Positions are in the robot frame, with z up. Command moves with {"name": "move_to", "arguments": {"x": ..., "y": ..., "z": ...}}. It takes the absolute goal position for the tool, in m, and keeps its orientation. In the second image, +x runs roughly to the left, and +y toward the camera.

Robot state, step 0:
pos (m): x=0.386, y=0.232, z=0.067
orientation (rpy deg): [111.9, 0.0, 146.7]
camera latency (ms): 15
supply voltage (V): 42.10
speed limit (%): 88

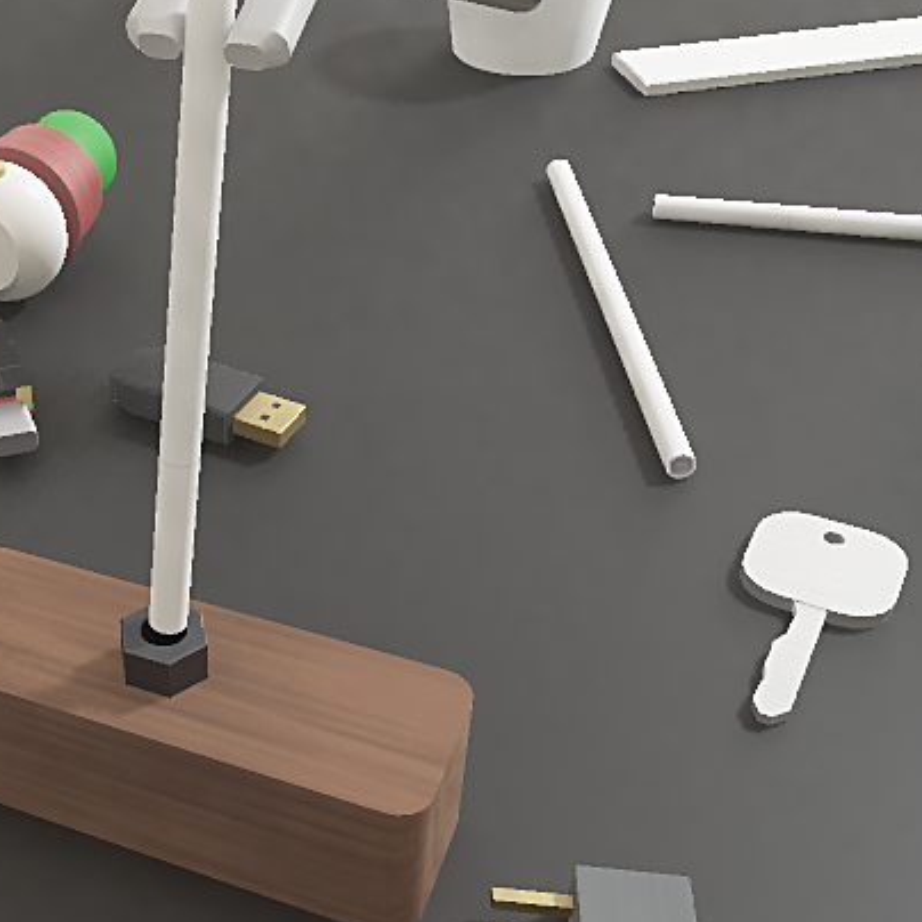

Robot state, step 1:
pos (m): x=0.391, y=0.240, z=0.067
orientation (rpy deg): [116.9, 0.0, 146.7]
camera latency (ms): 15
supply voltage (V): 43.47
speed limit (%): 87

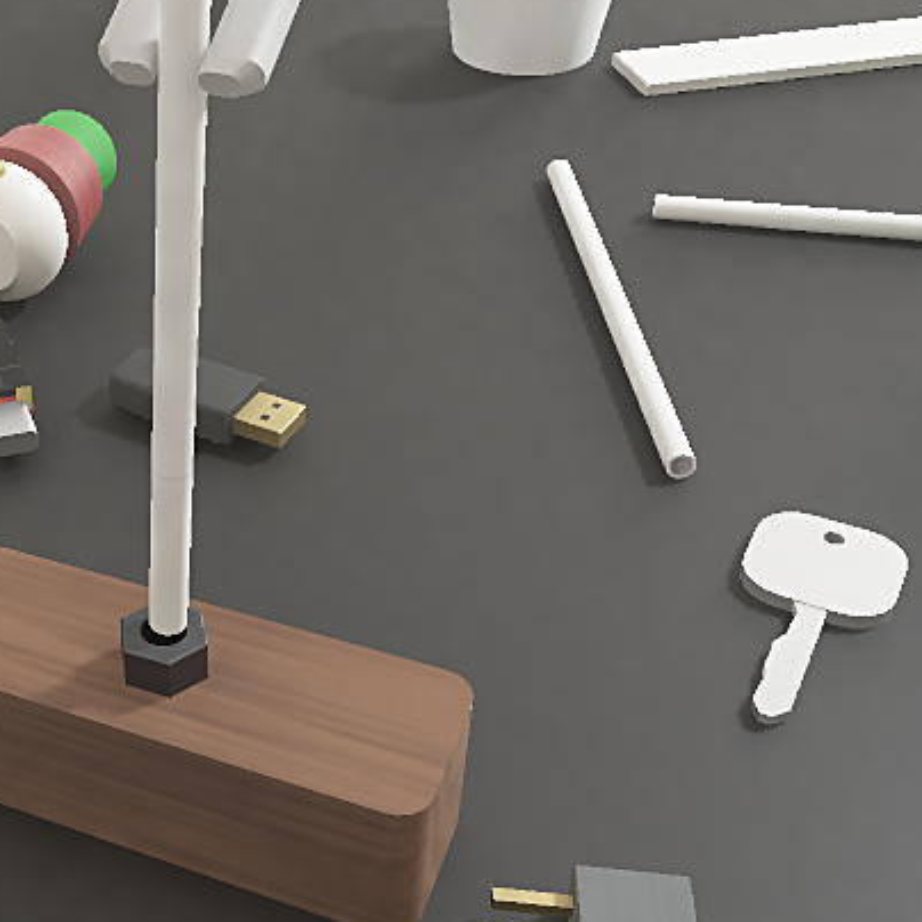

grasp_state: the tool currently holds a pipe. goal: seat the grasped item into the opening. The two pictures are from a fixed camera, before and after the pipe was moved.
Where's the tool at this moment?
x=0.391, y=0.240, z=0.067

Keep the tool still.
{"name": "move_to", "arguments": {"x": 0.391, "y": 0.240, "z": 0.067}}

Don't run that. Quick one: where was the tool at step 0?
x=0.386, y=0.232, z=0.067

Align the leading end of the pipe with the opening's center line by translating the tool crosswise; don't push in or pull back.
{"name": "move_to", "arguments": {"x": 0.392, "y": 0.241, "z": 0.067}}
